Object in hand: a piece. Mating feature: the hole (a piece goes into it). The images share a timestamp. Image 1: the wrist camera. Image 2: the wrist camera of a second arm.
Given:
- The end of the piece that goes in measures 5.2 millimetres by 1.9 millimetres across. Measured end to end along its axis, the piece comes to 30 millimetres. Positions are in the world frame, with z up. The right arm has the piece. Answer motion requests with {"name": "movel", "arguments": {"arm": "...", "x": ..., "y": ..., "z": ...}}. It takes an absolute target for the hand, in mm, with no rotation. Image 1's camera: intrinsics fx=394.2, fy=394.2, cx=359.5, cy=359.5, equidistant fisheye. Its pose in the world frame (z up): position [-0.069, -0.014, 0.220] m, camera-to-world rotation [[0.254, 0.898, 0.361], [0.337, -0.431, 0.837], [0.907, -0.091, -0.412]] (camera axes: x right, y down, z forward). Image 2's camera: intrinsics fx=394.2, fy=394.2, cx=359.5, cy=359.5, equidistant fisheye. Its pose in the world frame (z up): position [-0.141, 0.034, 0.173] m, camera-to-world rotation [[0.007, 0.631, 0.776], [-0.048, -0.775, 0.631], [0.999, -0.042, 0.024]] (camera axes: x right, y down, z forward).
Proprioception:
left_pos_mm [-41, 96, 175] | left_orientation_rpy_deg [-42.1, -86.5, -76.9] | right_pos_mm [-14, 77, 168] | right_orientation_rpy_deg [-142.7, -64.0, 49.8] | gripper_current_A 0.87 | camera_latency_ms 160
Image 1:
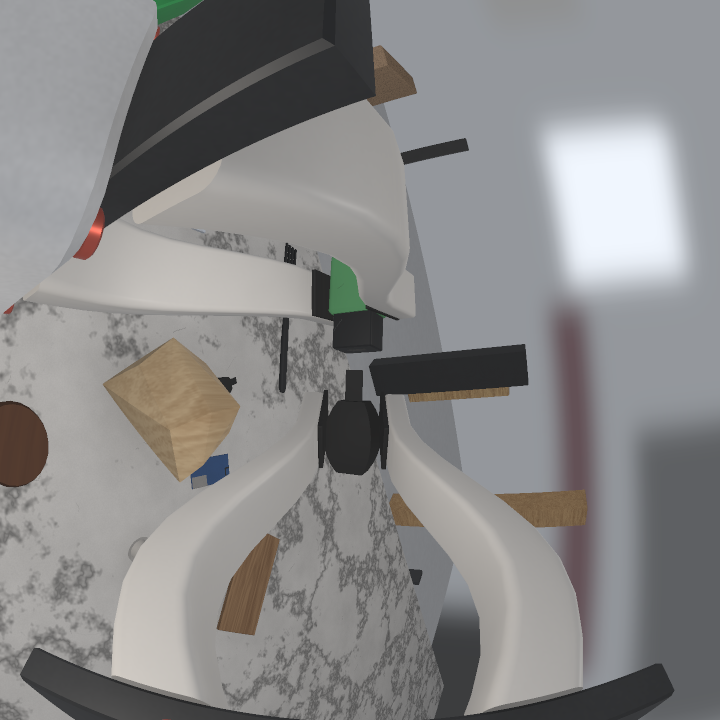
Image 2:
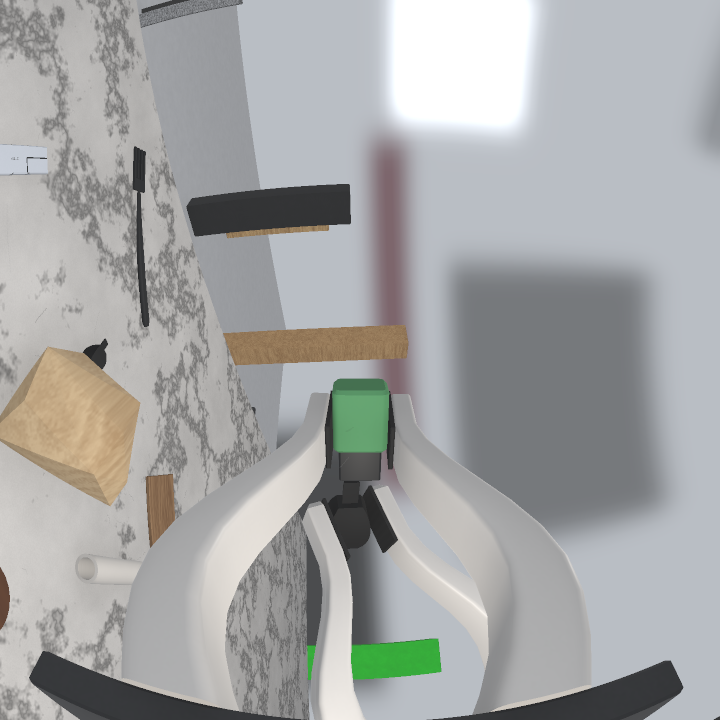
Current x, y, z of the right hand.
[-14, 77, 168]

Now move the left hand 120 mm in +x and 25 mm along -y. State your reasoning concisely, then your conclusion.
Now at [-41, 96, 175]
Move by [120, -25, 0]
x: -41 + 120 = 79
y: 96 - 25 = 71
z: 175 + 0 = 175
=> {"name": "movel", "arguments": {"arm": "left", "x": 79, "y": 71, "z": 175}}
